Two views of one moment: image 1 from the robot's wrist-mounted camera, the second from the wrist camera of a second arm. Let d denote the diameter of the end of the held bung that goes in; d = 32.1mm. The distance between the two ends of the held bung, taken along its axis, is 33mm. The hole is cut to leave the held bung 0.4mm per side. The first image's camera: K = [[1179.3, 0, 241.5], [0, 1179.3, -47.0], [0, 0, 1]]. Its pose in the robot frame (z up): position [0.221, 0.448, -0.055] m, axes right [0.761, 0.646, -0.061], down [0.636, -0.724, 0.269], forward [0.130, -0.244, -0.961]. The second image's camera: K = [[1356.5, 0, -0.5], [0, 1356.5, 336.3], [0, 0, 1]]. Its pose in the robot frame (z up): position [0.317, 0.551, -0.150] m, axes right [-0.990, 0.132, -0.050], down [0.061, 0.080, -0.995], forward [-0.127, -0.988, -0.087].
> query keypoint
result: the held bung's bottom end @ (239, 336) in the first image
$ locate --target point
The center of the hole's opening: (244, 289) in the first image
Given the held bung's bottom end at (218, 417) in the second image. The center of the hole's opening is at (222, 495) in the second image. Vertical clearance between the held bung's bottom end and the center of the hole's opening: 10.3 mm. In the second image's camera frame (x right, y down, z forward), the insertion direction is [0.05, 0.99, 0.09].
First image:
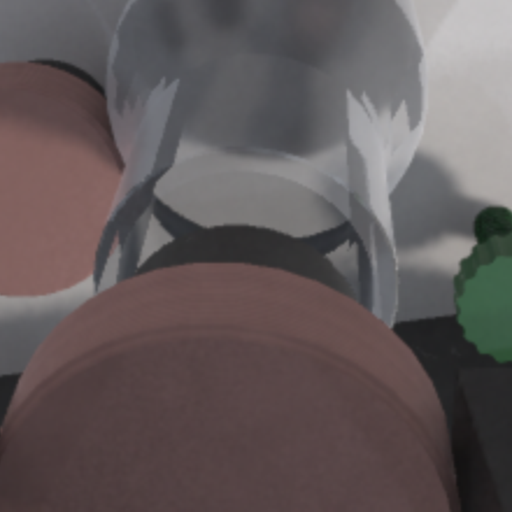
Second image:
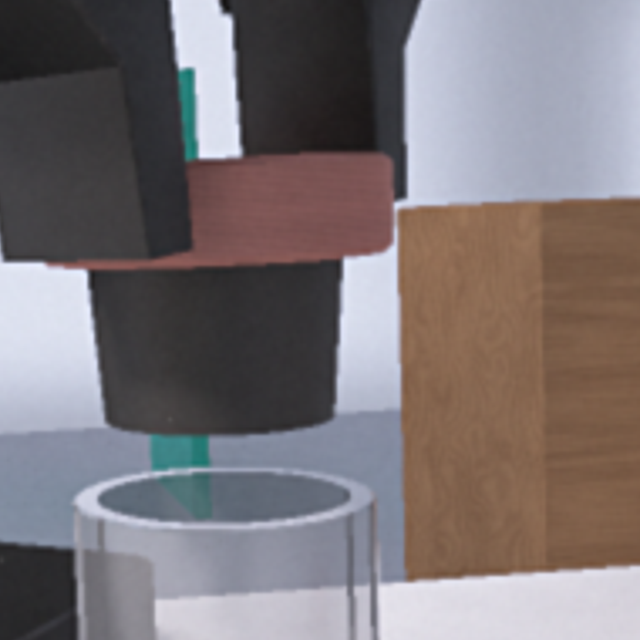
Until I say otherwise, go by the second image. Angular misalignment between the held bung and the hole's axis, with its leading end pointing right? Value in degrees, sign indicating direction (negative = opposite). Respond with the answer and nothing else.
0
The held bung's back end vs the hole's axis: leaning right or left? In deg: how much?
0°
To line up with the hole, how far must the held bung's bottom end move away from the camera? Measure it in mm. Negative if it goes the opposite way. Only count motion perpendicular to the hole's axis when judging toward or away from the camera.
0
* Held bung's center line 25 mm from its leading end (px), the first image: (224, 483)
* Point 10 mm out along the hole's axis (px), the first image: (239, 334)
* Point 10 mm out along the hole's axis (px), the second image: (219, 419)
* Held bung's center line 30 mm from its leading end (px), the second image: (210, 185)
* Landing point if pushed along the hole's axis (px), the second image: (221, 495)
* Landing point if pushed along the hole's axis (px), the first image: (244, 289)
